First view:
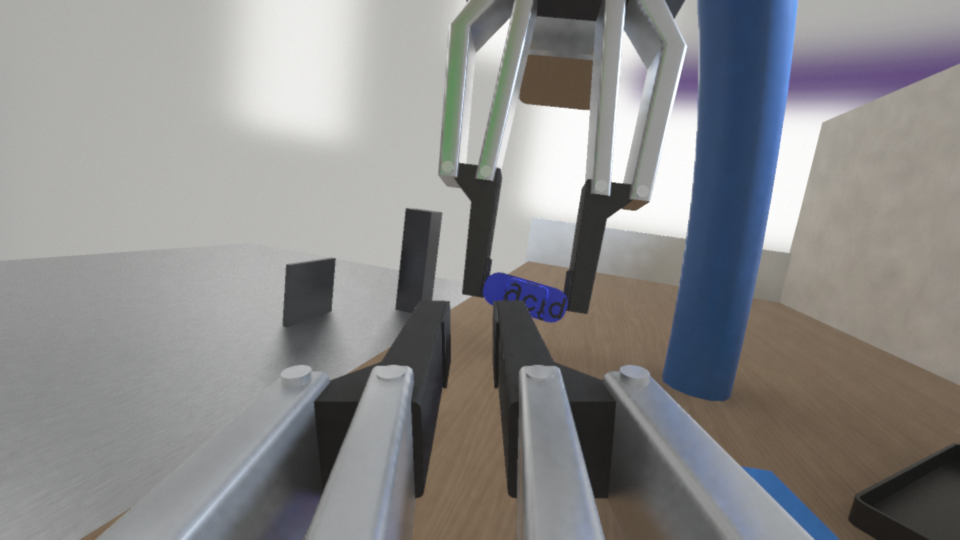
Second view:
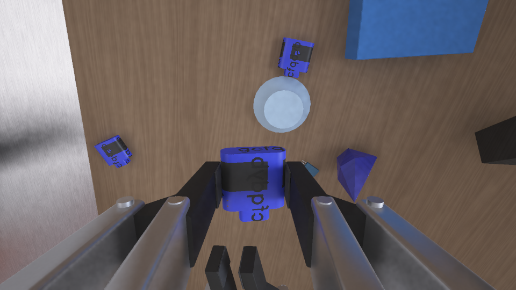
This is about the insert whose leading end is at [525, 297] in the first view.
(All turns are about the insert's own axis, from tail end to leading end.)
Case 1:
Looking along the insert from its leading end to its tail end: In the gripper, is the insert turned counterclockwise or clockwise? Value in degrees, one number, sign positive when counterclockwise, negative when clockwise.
-8
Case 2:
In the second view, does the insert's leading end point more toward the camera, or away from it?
Away
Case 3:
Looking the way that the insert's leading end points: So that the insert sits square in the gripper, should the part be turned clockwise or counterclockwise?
Clockwise
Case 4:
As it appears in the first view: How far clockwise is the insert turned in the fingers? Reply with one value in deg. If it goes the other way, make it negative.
+8
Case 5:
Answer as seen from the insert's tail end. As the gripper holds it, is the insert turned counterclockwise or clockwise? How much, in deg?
8 degrees counterclockwise
